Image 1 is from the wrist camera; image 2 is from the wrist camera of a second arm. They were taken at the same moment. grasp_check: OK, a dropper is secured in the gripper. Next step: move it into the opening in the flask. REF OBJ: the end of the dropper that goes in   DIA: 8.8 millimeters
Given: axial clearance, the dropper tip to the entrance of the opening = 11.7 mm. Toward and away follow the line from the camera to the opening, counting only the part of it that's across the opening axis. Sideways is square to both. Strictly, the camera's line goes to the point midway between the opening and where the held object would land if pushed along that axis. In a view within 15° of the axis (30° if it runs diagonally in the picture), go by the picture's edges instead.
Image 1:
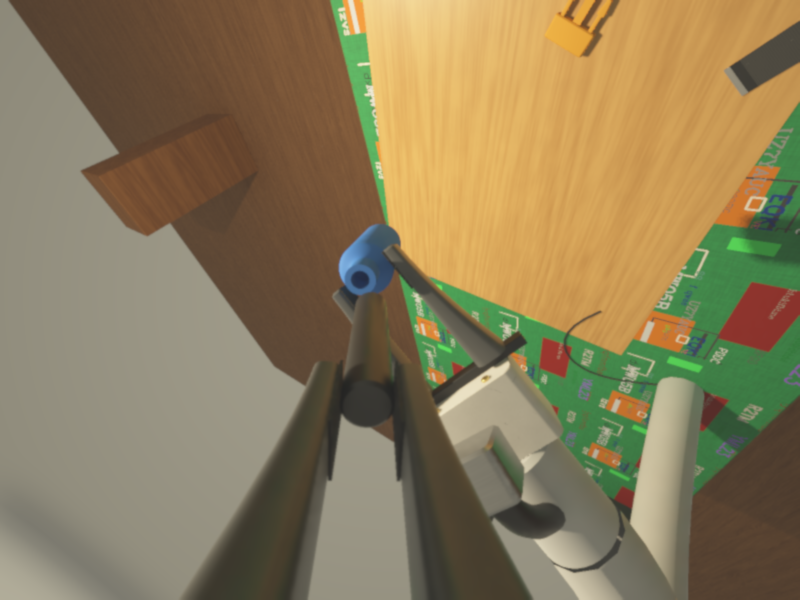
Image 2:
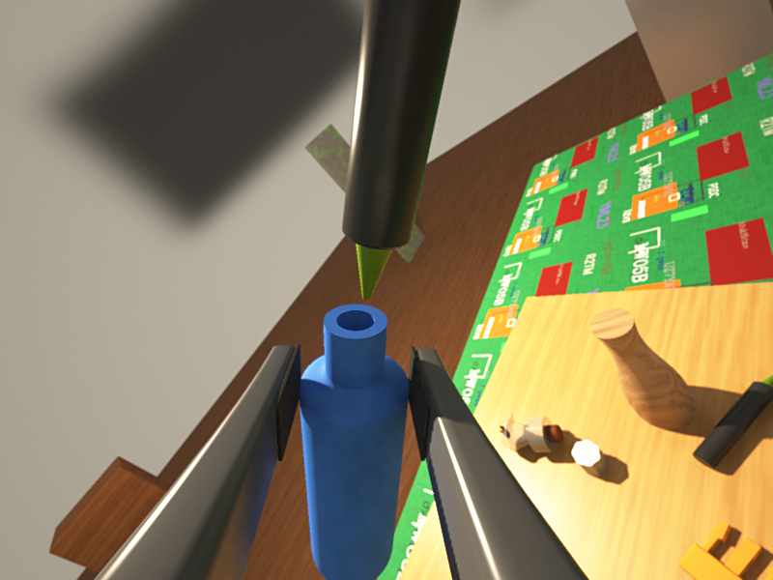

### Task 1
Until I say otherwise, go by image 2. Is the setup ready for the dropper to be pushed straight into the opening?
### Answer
No. Swing the dropper's tail end 6 deg left and 4 deg away from the camera, pivoting on its leading end. Move the dropper 2.5 mm left and 8.8 mm away from the camera. Then push it straight in.
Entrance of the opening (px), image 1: (360, 279)
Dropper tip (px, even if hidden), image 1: (371, 296)
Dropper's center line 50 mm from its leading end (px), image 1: (369, 336)
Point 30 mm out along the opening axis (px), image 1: (349, 298)
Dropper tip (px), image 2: (366, 297)
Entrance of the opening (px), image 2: (355, 320)
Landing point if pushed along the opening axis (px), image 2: (365, 339)
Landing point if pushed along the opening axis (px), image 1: (374, 289)
